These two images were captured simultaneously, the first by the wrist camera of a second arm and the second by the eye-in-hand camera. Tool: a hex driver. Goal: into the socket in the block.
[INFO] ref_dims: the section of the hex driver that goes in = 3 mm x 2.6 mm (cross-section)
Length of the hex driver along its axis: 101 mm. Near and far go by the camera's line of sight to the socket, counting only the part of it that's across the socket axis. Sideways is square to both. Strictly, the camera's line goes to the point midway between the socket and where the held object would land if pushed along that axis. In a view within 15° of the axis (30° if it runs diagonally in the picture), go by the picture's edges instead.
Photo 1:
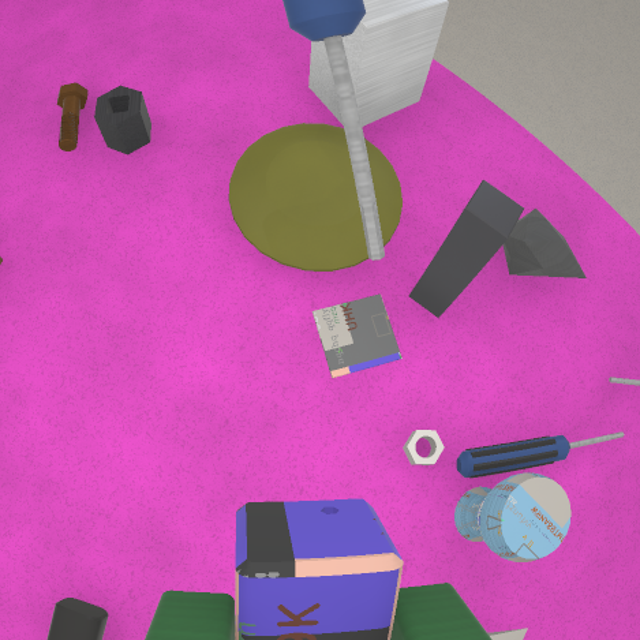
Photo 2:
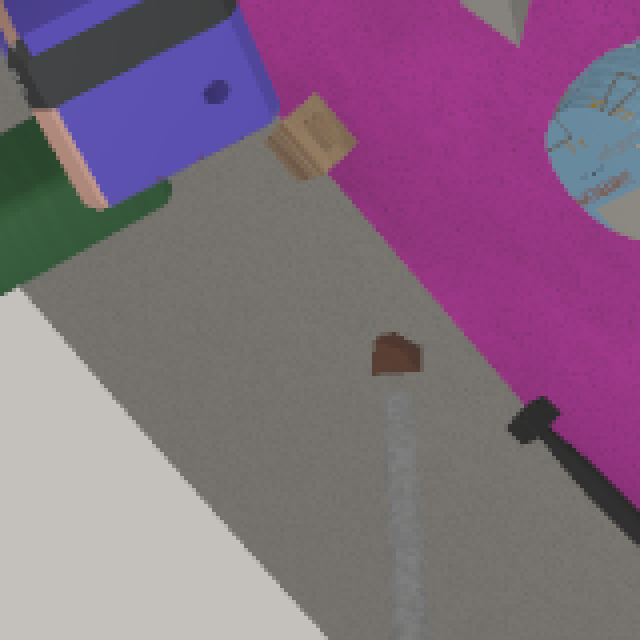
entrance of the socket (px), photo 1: (330, 510)
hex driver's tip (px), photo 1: (376, 257)
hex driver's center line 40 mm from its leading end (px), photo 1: (331, 32)
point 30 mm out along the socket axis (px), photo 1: (337, 359)
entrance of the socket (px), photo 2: (216, 92)
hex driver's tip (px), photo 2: (397, 400)
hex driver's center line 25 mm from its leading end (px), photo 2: (408, 579)
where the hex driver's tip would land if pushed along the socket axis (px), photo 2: (233, 136)
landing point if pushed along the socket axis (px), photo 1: (366, 509)

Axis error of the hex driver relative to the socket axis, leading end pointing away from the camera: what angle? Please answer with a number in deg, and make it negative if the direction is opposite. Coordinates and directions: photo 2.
16

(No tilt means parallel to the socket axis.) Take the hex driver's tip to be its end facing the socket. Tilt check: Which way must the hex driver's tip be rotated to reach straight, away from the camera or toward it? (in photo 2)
The tip must be rotated 16° toward the camera.

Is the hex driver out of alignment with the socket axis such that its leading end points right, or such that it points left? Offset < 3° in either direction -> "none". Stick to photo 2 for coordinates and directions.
right

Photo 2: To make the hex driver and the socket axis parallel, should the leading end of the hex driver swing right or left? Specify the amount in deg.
left, 17°

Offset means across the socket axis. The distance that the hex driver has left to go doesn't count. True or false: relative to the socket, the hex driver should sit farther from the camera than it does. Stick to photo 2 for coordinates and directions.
False

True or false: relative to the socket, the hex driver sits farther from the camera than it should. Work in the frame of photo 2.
True

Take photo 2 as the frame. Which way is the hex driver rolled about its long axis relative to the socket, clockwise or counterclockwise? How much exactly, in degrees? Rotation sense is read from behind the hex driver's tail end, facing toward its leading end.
Hard to tell from this view: probably between 37° clockwise and 0°. A closer look or another angle would help.

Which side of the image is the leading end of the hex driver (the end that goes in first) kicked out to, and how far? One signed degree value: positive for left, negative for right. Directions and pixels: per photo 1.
-9°

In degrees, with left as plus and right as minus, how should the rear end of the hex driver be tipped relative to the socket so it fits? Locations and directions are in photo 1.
-9°
